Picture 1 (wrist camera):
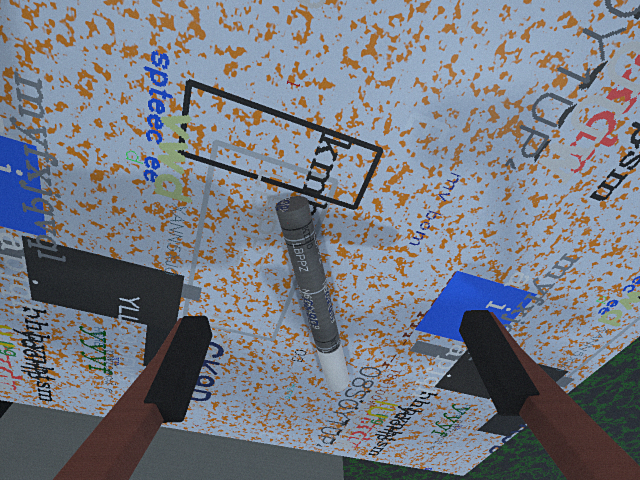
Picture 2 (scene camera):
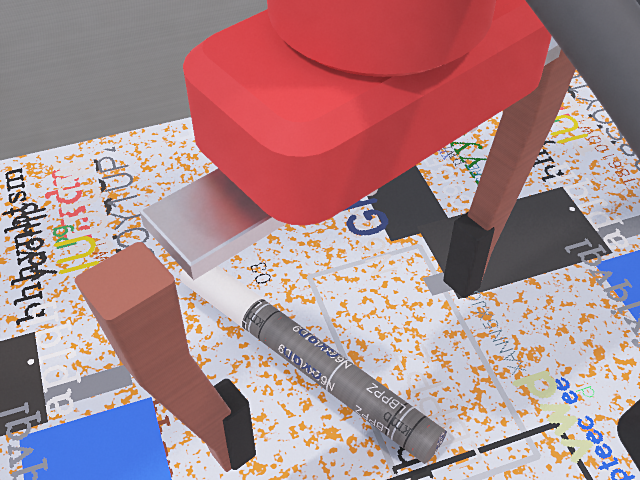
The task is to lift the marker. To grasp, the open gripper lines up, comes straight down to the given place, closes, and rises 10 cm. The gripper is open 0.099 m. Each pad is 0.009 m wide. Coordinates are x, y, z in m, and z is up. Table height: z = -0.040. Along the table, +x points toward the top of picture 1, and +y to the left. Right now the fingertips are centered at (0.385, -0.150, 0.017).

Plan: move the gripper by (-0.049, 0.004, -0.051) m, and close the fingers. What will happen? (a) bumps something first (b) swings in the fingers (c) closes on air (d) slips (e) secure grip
e

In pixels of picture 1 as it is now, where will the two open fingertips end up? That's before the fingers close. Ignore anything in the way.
(240, 318) and (403, 315)

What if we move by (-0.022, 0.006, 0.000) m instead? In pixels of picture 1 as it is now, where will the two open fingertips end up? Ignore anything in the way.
(205, 362) and (434, 358)

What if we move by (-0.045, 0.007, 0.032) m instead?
(190, 471) and (447, 466)

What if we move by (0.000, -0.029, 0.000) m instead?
(283, 325) and (533, 320)
